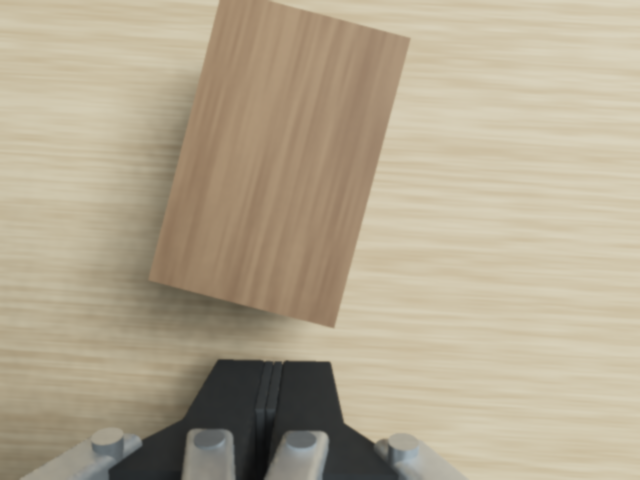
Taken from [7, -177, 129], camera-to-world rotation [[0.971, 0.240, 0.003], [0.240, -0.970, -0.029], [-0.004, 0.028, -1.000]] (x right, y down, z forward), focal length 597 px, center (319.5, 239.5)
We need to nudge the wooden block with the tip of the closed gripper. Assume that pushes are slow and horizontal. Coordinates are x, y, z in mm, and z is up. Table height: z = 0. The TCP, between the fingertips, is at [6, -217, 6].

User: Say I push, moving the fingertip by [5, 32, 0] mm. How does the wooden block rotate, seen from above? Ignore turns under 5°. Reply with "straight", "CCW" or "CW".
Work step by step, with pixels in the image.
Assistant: The push goes from [274, 411] to [333, 266].
In the image, it goes mostly up.
The center of mass is at [285, 169]. Projected to the push's height, it's at [289, 174].
The push's line passes right of the center of mass.
Pushing up, right of the center of mass, turns it counterclockwise.
Answer: CCW

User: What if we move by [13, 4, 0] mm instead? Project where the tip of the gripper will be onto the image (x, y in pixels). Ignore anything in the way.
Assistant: [340, 407]
